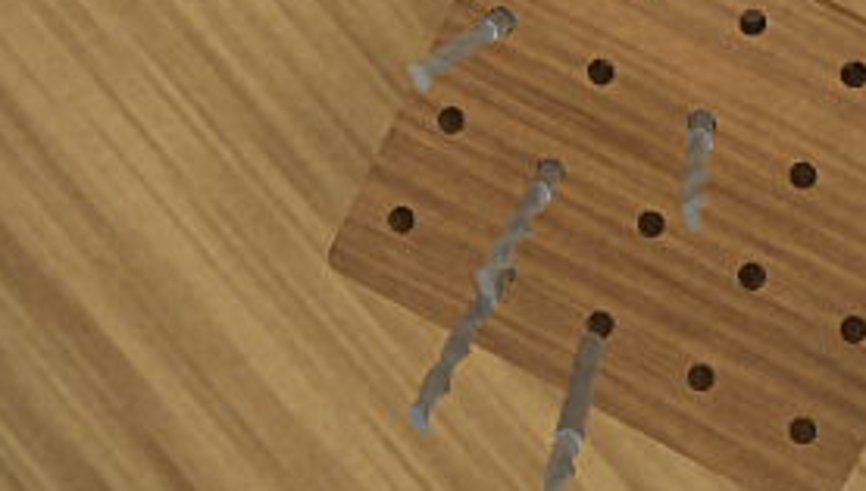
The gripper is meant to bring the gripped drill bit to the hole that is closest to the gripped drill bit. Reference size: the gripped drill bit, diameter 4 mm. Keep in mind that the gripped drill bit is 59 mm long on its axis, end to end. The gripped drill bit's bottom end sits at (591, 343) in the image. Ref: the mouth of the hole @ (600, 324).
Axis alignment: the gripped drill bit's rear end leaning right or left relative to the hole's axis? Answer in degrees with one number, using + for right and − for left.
1

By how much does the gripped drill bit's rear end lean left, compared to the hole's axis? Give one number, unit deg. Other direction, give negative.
-1

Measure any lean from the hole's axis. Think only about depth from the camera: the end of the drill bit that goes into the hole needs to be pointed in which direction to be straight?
Away from the camera

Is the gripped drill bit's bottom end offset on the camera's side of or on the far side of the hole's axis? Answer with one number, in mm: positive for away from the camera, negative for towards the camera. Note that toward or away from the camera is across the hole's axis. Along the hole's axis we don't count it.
-0.4
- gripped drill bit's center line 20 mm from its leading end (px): (573, 418)
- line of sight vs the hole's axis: 26°
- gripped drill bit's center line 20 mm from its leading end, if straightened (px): (571, 413)
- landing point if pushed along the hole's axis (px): (597, 321)
